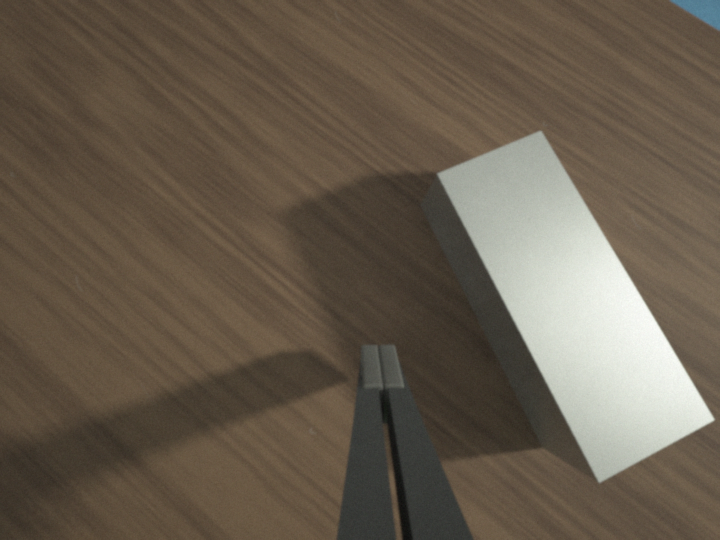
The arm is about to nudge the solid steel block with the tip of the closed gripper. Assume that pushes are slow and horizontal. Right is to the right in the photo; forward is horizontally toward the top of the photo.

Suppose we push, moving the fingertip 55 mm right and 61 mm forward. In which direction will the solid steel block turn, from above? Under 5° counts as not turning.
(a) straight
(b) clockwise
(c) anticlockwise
b

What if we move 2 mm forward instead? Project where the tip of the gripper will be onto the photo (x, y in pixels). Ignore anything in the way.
(377, 356)

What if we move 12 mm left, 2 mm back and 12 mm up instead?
(347, 371)

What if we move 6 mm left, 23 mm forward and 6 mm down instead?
(362, 307)
